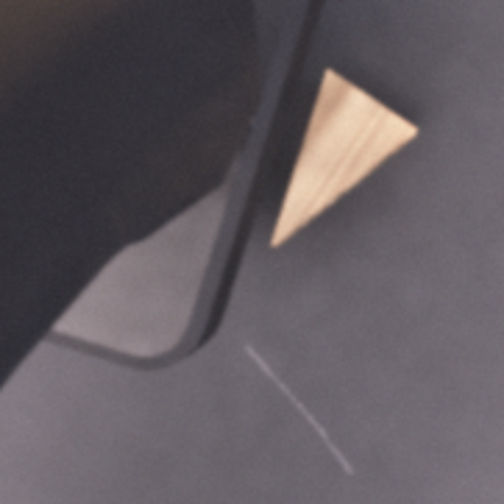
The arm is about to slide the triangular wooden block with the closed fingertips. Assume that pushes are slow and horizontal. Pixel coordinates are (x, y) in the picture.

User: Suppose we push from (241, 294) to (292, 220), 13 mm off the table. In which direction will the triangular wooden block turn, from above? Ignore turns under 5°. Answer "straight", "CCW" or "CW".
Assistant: straight
